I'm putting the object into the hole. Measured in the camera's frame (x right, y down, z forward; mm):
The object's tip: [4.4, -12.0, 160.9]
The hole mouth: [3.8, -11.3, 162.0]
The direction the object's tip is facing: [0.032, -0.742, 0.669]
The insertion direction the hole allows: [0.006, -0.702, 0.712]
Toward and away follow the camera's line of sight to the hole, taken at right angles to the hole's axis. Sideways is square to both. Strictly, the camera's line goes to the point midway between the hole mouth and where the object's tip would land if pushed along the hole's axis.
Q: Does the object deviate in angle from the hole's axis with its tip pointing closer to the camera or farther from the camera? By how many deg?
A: Closer, 3 degrees

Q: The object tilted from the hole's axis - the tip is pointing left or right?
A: Right

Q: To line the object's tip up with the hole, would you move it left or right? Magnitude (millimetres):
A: Left, 1 mm

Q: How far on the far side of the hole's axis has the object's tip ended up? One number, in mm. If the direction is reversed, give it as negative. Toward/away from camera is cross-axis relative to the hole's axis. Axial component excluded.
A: -1
